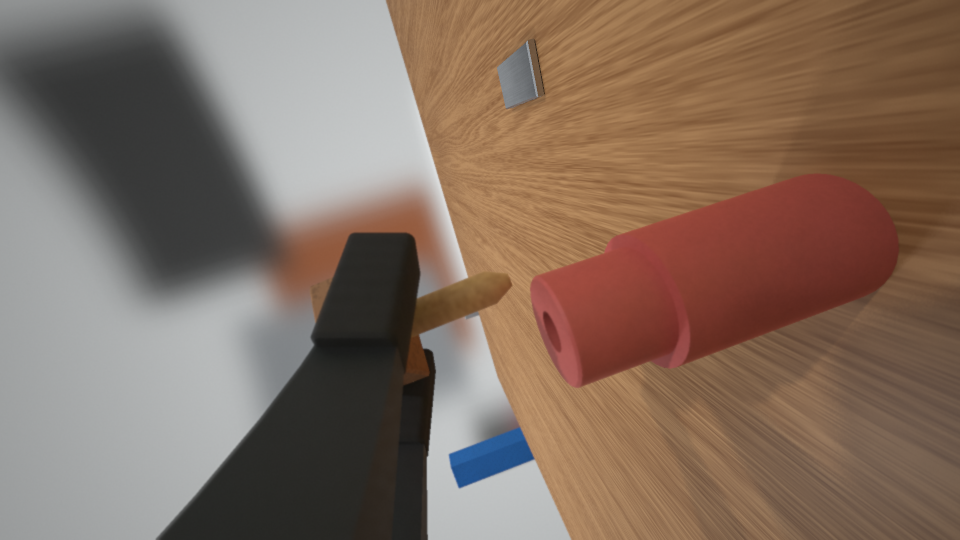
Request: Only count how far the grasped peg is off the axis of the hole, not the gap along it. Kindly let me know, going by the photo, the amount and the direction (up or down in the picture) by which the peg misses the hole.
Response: Up, 10.1 mm
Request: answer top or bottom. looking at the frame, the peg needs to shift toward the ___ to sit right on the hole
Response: bottom
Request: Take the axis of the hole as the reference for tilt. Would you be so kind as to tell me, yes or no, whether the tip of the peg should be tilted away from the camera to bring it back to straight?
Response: Yes
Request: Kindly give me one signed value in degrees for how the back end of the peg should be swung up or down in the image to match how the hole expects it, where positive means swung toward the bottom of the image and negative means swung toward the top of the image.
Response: -3°
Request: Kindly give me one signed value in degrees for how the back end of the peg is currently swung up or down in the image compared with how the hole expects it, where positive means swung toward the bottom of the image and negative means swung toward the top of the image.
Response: +3°
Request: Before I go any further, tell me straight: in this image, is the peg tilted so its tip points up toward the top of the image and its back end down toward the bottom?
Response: Yes
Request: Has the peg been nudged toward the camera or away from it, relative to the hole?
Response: Away from it
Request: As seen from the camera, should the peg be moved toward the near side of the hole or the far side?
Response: near
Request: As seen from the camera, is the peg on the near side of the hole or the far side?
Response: far
